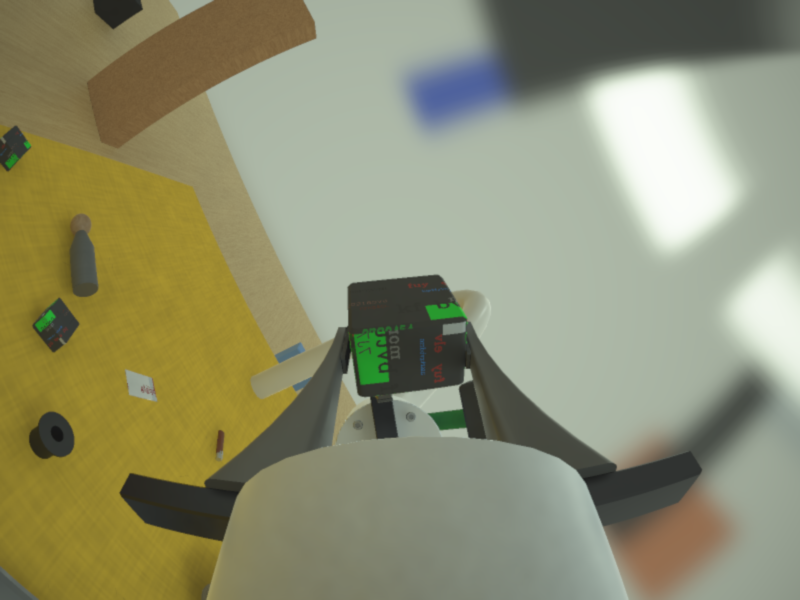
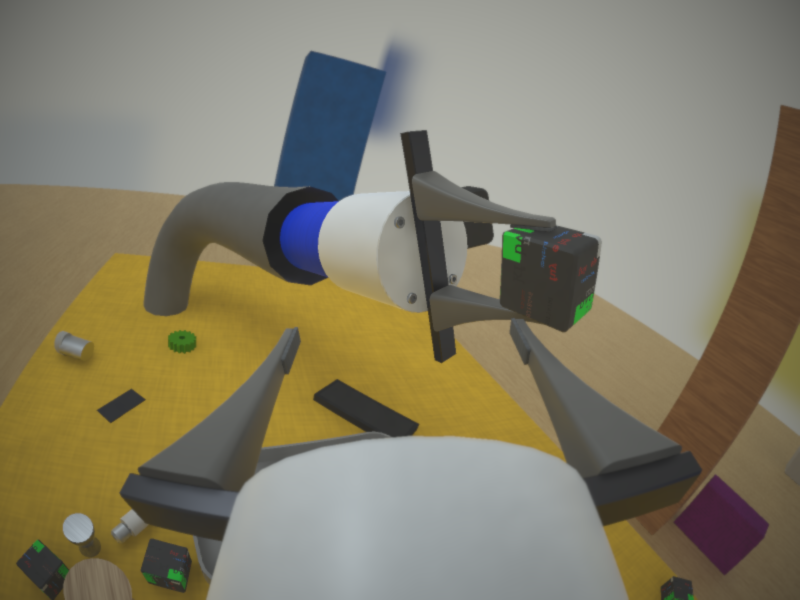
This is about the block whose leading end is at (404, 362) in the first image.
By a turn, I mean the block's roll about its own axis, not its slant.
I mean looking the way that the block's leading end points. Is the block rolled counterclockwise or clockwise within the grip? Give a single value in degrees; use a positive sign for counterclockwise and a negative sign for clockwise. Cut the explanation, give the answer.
7
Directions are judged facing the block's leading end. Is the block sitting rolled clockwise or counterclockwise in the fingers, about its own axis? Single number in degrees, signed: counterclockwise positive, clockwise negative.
-7
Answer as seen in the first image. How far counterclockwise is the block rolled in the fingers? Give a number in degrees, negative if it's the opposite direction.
7
